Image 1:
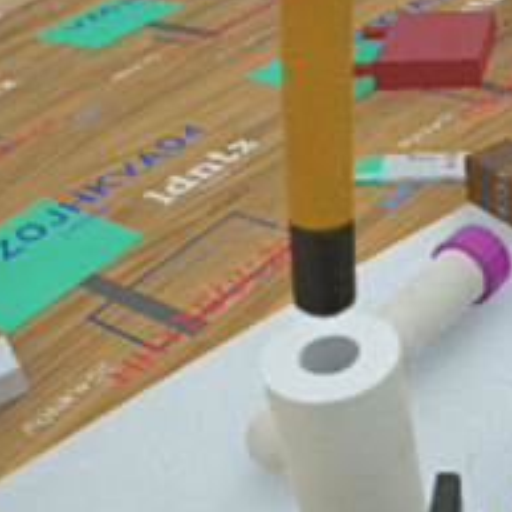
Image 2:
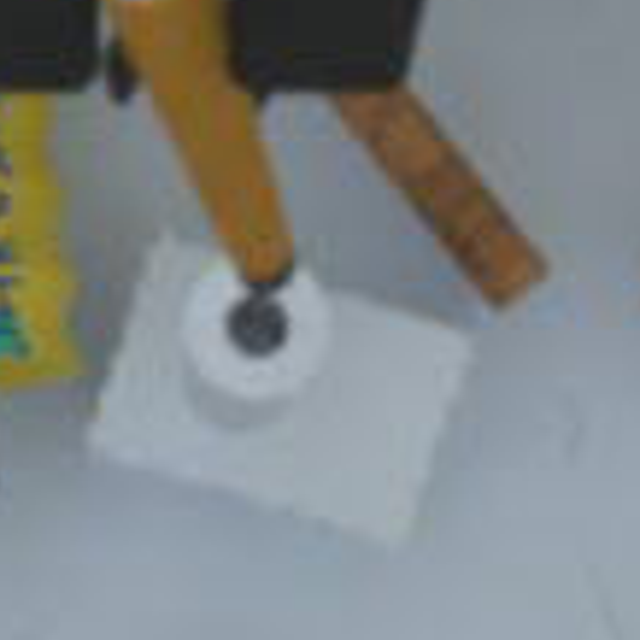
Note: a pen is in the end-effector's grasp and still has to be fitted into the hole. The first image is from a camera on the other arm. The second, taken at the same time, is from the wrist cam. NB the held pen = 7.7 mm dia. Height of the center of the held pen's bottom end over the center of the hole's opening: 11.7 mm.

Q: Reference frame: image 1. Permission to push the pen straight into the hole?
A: Not yet. Swing the pen's tail end 7° left, pivoting on its bottom. Shift the pen 0.0007 m left and 0.0057 m away from the camera. Then guide it straight in.
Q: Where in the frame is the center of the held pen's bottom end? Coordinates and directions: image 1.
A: [325, 305]
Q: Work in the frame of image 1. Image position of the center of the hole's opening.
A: [329, 354]
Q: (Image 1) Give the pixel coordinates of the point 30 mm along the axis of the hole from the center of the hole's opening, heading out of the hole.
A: [289, 148]
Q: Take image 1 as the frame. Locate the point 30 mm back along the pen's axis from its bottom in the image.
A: [316, 65]
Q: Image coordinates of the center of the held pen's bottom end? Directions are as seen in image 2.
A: [266, 264]
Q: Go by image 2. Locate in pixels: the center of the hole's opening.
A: [257, 325]
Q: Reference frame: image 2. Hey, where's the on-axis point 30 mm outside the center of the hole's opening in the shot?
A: [271, 286]
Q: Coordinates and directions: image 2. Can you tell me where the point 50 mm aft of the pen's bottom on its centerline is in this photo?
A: [231, 172]
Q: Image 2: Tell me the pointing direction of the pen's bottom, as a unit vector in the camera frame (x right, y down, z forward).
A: [0.12, -0.03, 0.99]
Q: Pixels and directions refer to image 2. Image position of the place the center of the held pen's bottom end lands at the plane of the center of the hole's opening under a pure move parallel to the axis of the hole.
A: [261, 281]
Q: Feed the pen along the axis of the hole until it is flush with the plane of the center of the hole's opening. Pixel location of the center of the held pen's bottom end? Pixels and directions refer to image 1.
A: [340, 380]
